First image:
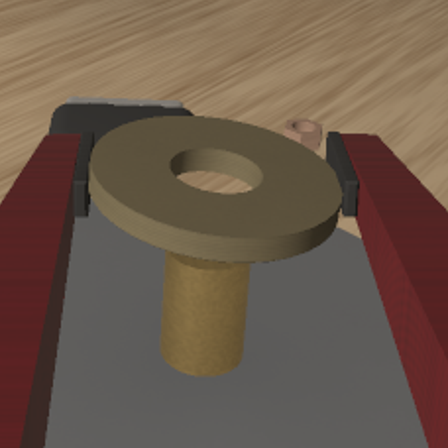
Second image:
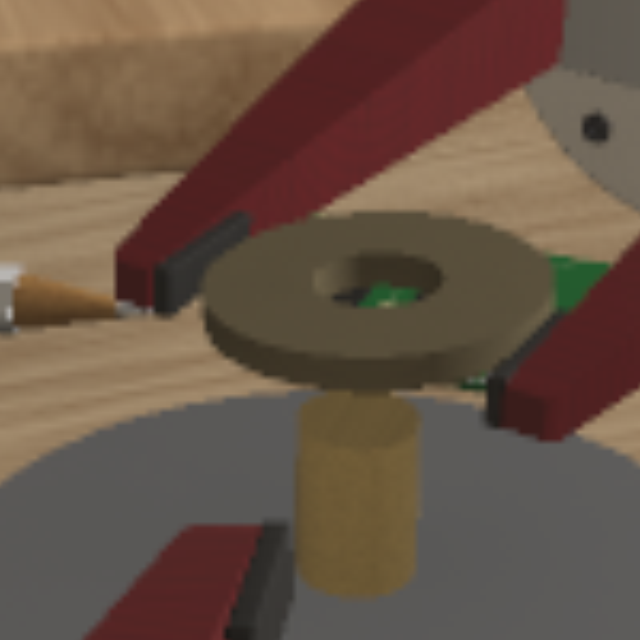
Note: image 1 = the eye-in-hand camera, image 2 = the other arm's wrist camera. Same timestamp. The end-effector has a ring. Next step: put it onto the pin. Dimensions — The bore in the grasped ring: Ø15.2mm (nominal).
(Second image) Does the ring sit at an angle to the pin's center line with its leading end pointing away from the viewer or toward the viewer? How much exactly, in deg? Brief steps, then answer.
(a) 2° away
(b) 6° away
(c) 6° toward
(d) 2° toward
If it were straight, the ring would be seen about 63° from end-on
It's seen about 65° from end-on
Its upper end leans 65 - 63 = 2° away from the viewer, so its leading end points toward the viewer
=> d
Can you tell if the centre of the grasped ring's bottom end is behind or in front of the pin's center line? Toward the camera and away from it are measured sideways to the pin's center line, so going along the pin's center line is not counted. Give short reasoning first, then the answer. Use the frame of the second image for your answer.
The second image: leading end at (379, 313), pin at (358, 418)
The first image: leading end at (212, 193), pin at (208, 246)
Let g be the gap along the axis, d the offset away from the second image's camera, and s the offset to the right in the second image
s ≈ 2.1 mm
In the second image it looks 12.2 mm out along the axis: 0.87 g + 0.5 d = 12.2
In the first image it looks 8.4 mm out along the axis: 0.86 g - 0.43 d - 0.28 s = 8.4
Solving: g = 12.1 mm, d = 3.3 mm
=> Behind
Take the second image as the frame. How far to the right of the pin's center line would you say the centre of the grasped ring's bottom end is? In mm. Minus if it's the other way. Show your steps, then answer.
Leading end at (379, 313), pin at (358, 418)
Gap along the axis ≈ 12.1 mm
Pushed straight on, it lands at (376, 404)
Its miss has a component of 17.6 px to the right
Scale that way ≈ 8.49 px/mm
Offset = 17.6 / 8.49 = 2.1 mm
=> 2.1
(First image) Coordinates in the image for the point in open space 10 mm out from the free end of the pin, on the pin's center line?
(212, 193)
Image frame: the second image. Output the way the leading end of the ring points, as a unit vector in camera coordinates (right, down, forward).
[-0.02, 0.93, 0.38]
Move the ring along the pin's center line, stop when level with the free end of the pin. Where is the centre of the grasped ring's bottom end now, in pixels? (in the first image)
(208, 259)
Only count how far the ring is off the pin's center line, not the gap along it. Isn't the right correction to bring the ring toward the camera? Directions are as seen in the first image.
No
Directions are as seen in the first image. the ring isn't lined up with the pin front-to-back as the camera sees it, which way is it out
forward, toward the camera
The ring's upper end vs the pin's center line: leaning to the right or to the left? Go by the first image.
Right
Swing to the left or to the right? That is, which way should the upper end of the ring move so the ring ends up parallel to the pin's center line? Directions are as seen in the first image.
Left
